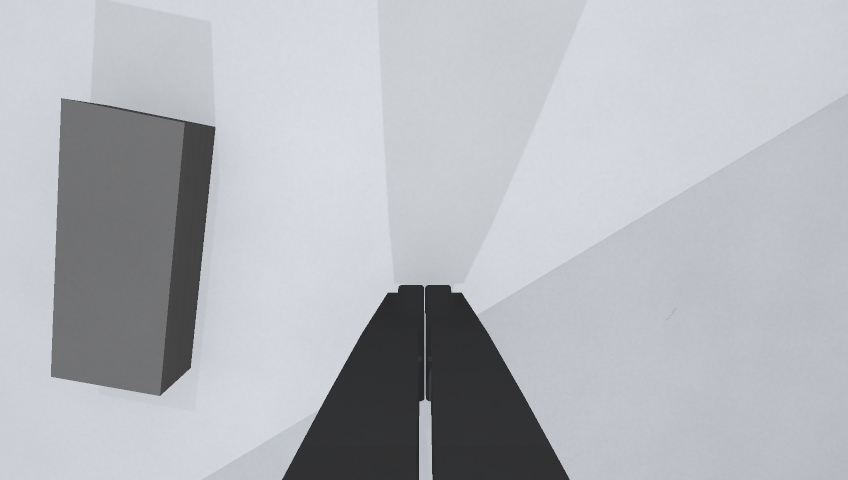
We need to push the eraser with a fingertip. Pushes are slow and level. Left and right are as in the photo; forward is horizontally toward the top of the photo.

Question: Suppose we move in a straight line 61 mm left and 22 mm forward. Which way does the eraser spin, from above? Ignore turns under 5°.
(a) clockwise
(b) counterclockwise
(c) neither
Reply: b

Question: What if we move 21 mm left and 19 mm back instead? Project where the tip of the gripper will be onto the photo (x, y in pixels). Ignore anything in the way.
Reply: (324, 390)

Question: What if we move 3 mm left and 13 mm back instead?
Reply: (410, 366)

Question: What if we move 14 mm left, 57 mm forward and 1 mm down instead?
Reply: (348, 0)
